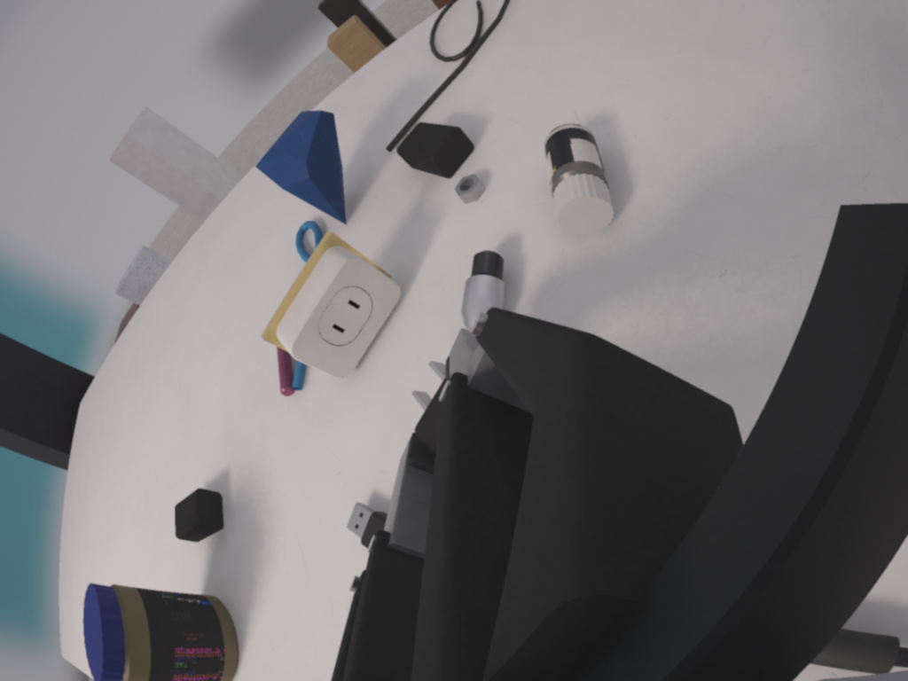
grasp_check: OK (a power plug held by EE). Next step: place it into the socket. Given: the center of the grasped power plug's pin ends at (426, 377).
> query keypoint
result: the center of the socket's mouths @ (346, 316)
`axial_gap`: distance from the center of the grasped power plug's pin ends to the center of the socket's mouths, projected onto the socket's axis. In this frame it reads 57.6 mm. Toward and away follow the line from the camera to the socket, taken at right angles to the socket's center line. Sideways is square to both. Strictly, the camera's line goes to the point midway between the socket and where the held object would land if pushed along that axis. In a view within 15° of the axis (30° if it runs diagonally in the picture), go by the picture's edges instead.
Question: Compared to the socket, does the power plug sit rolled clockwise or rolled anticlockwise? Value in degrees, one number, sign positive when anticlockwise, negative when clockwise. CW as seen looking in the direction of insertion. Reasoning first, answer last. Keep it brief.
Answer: Across its tip, its midline runs from (417, 393) to (436, 361)
Matched to the socket, that would run from (414, 392) to (439, 362)
So it's rolled about 14° anticlockwise
Final answer: 14
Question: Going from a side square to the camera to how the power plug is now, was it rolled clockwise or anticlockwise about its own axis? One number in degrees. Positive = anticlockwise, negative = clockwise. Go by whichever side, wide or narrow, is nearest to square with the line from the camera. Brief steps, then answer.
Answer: Across its tip, its midline runs from (417, 393) to (436, 361)
Square to the camera, that would run from (411, 390) to (442, 364)
So it's rolled about 29° anticlockwise
Final answer: 29
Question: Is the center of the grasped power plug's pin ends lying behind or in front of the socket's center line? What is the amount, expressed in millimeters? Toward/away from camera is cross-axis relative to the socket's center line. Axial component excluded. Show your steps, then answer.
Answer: Tip at (426, 377), socket at (346, 316)
Gap along the axis ≈ 57.6 mm
Pushed straight in, it lands at (351, 318)
Its miss has a component of 5.2 px away from the viewer
Scale that way ≈ 1.83 px/mm
Offset = 5.2 / 1.83 = 2.8 mm
Final answer: behind, 2.8 mm
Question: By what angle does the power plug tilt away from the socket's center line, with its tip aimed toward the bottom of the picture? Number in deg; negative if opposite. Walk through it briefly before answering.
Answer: Tip at (426, 377)
10 mm back along its center line: (441, 395)
If it were straight, that would be at (444, 391)
The difference has a component of 4.9 px toward the bottom of the picture
At about 2.97 px/mm, that's 4.9 / 2.97 = 1.6 mm
Its back end leans asin(1.6 / 10) = 9° that way, so its tip points toward the top of the picture
Final answer: -9
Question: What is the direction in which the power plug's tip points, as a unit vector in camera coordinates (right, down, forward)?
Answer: [-0.53, -0.53, 0.66]
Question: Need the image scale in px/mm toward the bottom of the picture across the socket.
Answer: 2.3
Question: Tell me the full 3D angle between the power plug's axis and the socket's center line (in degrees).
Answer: 10°
